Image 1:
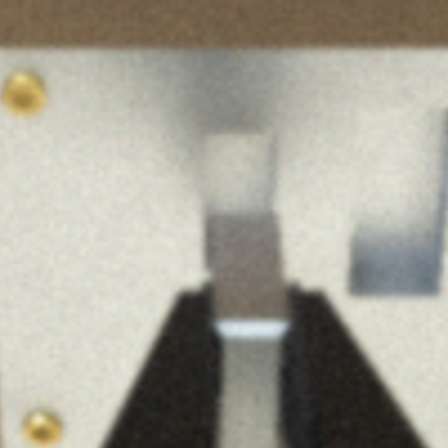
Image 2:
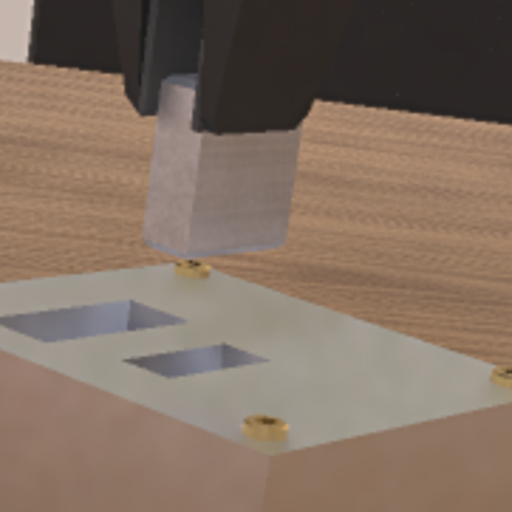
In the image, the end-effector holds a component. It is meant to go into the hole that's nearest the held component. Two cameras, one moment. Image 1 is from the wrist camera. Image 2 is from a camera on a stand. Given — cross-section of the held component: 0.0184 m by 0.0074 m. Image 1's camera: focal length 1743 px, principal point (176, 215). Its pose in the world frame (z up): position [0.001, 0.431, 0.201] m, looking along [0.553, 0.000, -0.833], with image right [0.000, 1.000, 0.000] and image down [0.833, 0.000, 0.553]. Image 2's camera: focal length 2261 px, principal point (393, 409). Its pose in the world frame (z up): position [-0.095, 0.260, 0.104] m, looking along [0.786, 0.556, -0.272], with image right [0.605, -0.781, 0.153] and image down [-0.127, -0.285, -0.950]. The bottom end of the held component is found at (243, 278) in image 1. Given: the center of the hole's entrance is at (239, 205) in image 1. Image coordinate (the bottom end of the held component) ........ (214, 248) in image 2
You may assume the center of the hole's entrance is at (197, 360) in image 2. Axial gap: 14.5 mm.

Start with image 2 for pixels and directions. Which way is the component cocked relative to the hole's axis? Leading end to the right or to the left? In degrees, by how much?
0.1 deg right
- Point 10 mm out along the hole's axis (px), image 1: (242, 253)
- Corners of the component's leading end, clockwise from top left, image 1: (219, 216), (270, 216), (266, 337), (217, 337)
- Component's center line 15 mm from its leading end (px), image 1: (247, 361)
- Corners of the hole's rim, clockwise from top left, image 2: (120, 360), (224, 343), (271, 361), (169, 378)
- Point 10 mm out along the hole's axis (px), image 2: (208, 283)
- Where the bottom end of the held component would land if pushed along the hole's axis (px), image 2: (198, 360)
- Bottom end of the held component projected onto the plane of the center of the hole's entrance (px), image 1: (239, 206)
